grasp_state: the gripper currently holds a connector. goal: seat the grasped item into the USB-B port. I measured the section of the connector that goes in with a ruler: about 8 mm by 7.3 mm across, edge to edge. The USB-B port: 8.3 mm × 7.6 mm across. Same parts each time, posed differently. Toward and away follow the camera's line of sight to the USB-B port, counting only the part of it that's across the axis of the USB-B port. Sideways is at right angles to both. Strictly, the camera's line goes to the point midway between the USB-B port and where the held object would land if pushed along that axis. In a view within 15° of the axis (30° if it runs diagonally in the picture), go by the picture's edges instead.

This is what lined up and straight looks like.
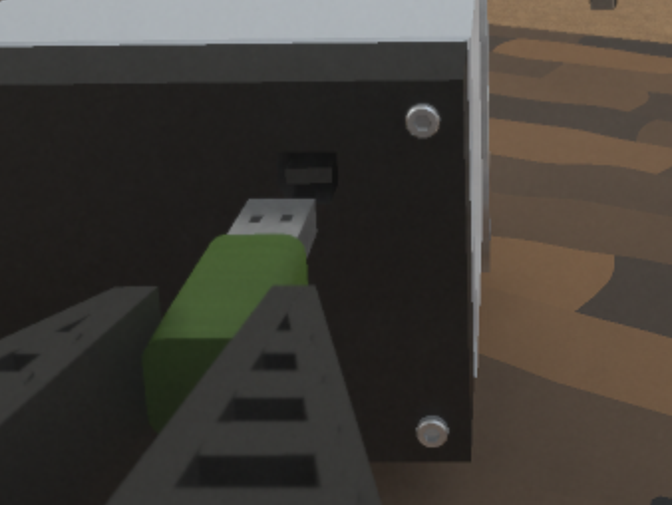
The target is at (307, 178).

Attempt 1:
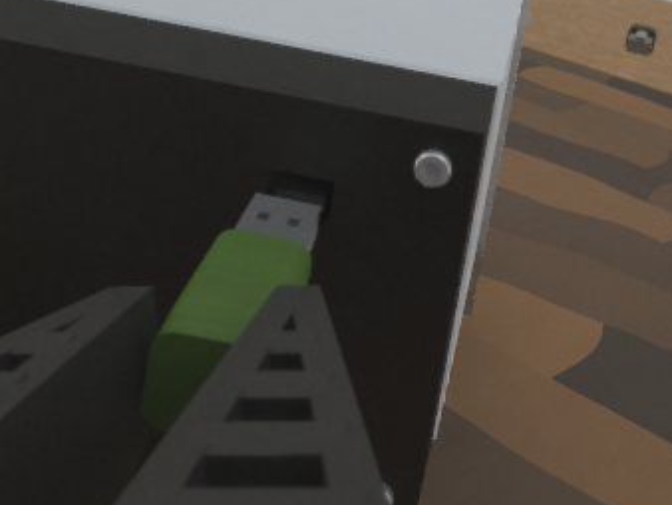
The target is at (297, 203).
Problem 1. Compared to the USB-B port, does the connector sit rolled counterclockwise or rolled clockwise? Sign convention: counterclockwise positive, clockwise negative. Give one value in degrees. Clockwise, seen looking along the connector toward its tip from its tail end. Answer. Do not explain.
-2
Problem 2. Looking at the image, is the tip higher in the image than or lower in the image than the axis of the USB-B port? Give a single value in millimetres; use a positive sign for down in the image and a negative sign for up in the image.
+1.2
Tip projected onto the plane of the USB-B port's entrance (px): (293, 212)

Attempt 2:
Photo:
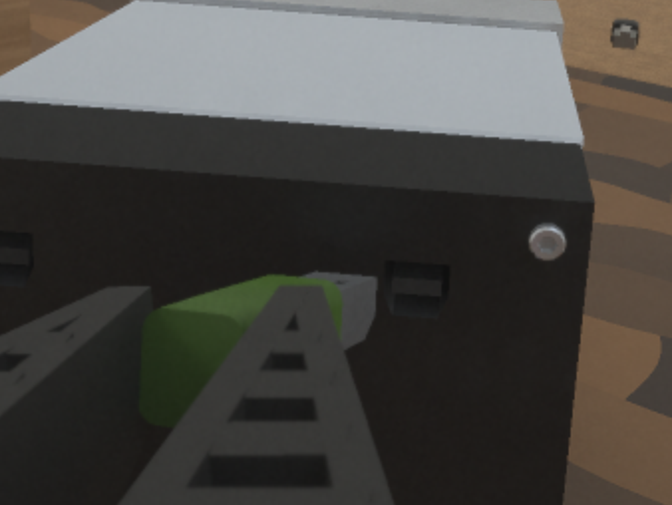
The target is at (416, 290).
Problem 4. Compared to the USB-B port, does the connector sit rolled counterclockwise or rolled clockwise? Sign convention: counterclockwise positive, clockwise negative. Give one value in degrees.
+5
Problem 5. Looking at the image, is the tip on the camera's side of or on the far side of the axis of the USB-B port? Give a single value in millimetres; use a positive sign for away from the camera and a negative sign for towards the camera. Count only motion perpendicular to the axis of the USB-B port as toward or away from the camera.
0.0
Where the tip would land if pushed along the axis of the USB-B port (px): (353, 276)

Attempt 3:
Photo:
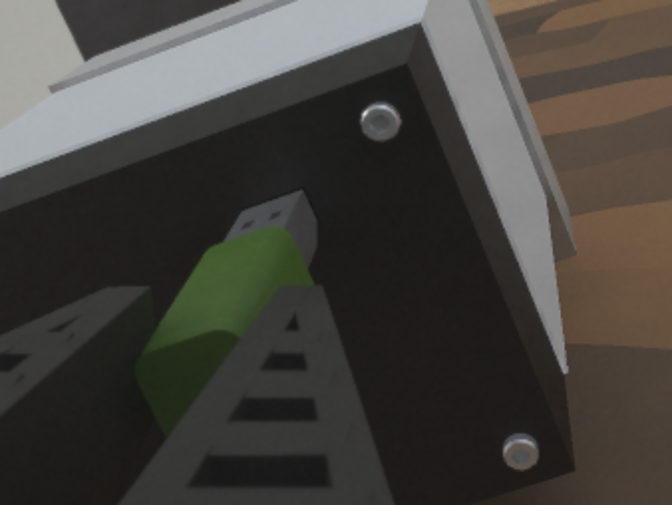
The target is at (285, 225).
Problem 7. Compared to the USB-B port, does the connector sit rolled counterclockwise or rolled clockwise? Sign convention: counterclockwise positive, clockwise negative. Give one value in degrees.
0
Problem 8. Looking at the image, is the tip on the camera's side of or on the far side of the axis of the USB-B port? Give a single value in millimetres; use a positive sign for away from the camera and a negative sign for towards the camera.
0.0
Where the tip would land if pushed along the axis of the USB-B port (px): (285, 225)

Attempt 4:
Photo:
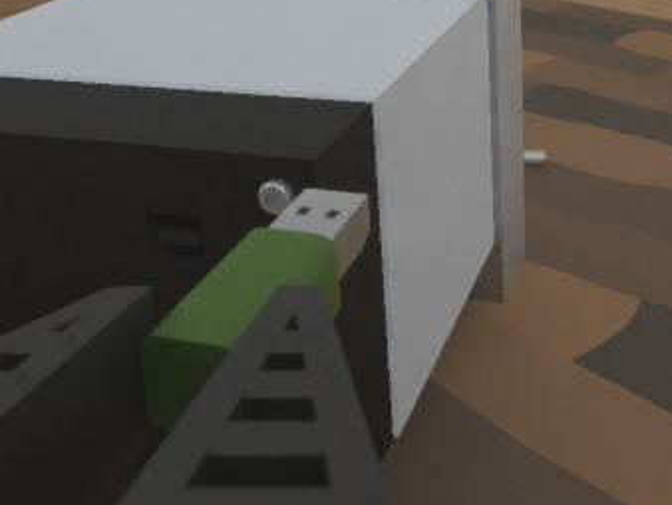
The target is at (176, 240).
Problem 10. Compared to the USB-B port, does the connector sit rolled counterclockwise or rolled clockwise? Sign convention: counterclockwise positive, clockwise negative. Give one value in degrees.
0
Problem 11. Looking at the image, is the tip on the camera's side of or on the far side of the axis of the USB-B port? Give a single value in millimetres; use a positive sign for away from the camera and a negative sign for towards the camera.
-25.9
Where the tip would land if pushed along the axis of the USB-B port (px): (358, 195)

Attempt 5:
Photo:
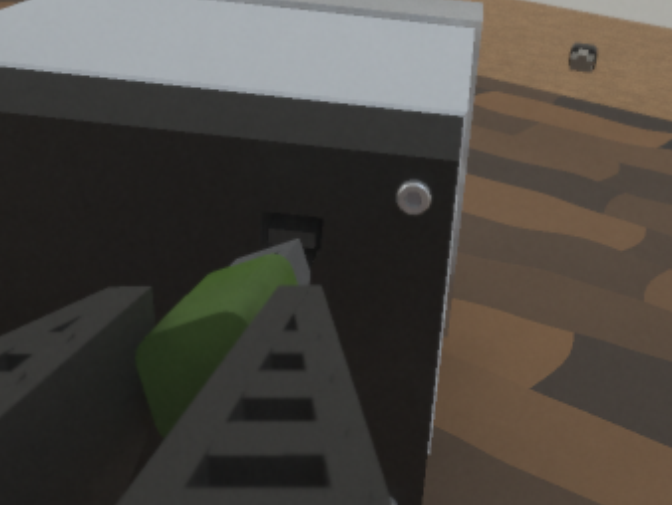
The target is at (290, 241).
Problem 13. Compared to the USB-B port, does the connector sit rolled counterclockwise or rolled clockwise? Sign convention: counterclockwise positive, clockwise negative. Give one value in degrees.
+24
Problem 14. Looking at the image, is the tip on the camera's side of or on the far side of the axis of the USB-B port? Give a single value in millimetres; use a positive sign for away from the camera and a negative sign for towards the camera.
-1.4
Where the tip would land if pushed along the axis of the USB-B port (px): (298, 233)

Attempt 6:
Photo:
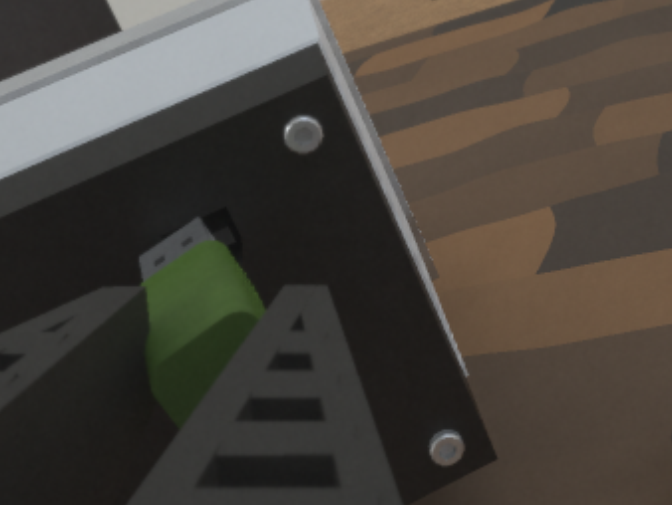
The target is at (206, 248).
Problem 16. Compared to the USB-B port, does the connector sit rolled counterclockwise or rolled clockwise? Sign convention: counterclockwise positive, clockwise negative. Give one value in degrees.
+8
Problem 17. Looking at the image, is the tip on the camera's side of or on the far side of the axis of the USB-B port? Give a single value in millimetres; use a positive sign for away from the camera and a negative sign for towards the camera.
+1.3
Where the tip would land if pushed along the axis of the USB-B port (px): (186, 256)

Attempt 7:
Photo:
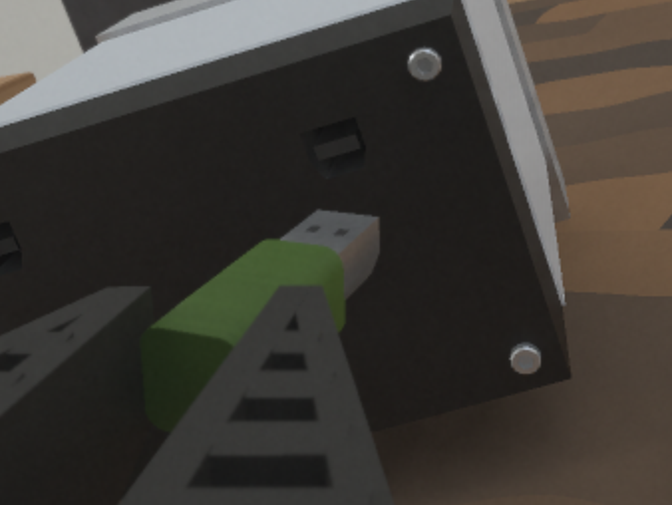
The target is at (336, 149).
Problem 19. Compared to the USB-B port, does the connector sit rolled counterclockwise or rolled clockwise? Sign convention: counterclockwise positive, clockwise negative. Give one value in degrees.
-17
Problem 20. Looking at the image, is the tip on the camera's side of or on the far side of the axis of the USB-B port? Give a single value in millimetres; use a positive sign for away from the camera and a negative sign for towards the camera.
+1.5
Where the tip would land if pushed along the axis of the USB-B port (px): (372, 173)
